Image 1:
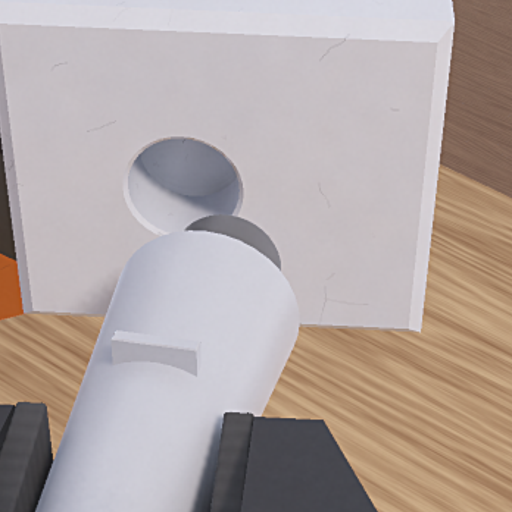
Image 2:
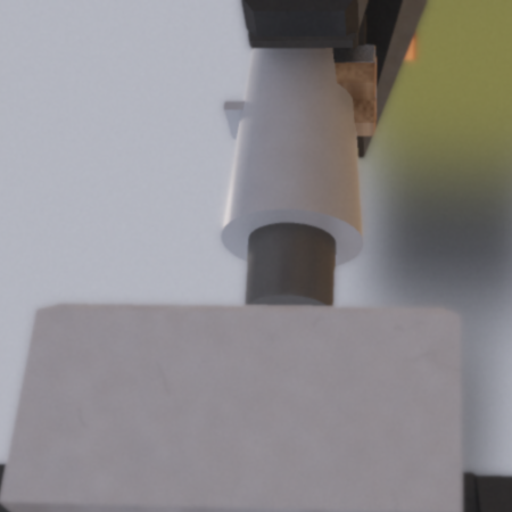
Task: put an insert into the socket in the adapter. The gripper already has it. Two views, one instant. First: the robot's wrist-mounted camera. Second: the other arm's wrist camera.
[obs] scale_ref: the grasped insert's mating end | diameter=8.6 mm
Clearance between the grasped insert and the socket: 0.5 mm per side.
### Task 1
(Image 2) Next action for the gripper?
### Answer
Tilt the insert's tail end 8° away from the viewer, pivoting on its tip. Move the insert 0.0006 m to the left and 0.0048 m toward the viewer. Then slide it straight in.

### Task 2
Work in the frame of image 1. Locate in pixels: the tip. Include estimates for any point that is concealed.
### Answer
(229, 259)

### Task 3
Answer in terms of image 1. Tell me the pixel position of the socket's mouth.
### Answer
(183, 190)

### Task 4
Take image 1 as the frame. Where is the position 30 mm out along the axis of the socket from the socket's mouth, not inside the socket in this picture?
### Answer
(131, 418)

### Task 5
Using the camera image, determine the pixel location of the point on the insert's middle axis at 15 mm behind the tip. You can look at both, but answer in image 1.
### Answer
(181, 373)

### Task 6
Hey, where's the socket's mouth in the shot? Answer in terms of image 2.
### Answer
(276, 387)

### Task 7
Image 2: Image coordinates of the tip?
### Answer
(288, 311)

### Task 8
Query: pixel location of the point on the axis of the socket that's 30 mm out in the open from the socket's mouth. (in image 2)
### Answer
(297, 113)

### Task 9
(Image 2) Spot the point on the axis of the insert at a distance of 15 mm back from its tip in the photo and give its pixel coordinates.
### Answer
(295, 171)

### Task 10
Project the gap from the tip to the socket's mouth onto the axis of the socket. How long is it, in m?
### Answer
0.0103 m

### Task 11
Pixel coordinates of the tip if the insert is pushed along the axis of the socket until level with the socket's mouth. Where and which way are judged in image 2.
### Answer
(281, 410)

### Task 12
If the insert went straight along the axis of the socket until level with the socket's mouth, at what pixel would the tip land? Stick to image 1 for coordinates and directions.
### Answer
(239, 192)

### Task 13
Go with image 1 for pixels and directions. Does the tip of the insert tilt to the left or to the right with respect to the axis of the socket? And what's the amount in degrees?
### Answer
8° right
